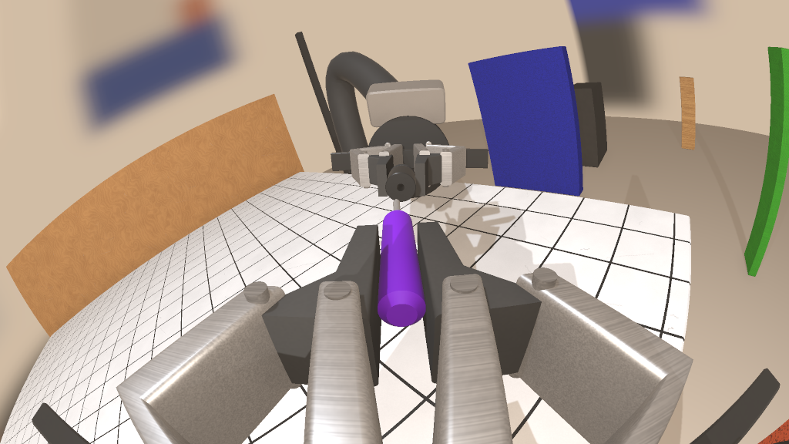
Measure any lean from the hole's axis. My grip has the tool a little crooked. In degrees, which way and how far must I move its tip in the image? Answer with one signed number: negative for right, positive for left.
-4°

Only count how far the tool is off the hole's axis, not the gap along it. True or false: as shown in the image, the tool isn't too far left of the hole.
False

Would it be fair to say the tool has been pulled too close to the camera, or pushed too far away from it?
pulled

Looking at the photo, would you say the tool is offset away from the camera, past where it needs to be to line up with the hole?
No

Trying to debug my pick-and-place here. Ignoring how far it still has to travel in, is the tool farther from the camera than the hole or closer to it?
Closer
